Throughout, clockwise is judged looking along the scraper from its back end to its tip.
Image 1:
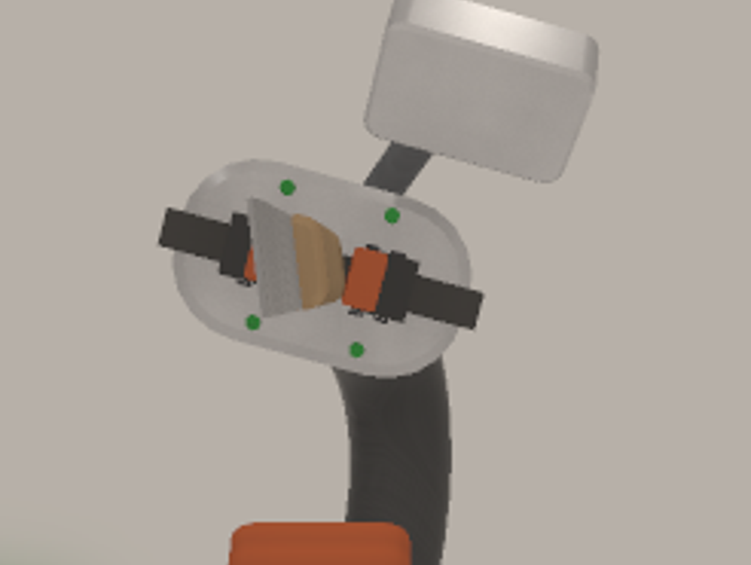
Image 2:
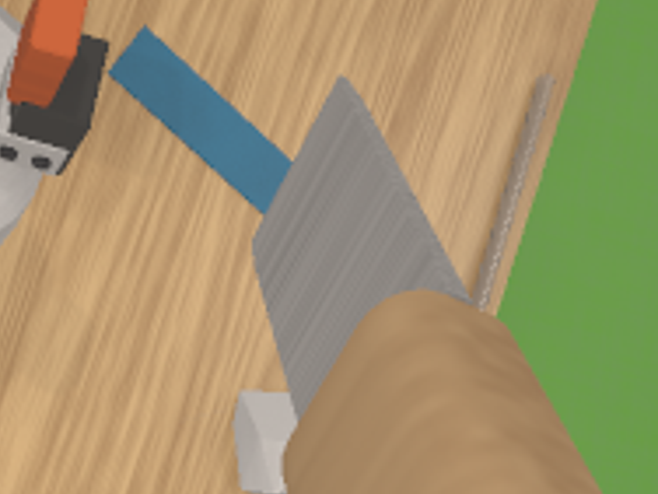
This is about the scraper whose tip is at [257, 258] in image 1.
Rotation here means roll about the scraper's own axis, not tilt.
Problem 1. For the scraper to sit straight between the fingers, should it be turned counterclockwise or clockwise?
Counterclockwise

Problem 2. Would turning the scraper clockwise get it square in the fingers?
No
